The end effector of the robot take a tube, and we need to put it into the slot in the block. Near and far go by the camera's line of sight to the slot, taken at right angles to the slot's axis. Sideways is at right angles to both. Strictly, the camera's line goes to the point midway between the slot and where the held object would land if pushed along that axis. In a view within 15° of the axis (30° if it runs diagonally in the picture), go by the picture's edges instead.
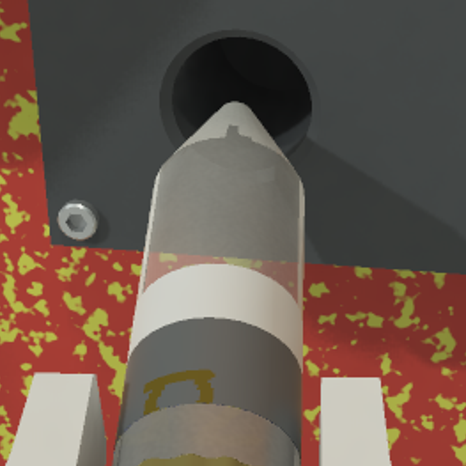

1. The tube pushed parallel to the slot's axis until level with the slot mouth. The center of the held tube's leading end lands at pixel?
(239, 108)
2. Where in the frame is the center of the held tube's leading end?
(235, 116)
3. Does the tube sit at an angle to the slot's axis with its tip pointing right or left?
Left
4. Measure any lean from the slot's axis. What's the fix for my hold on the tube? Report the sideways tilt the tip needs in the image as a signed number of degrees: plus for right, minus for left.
13°
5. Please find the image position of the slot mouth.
(239, 109)
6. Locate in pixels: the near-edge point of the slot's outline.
(270, 48)
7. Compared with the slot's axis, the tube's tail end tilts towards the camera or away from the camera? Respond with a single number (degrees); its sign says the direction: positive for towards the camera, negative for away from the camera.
-11
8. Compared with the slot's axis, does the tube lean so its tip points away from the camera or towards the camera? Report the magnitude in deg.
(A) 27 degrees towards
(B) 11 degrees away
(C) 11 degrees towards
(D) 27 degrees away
C
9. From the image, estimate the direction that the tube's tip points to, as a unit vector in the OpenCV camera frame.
[0.01, -0.69, 0.72]
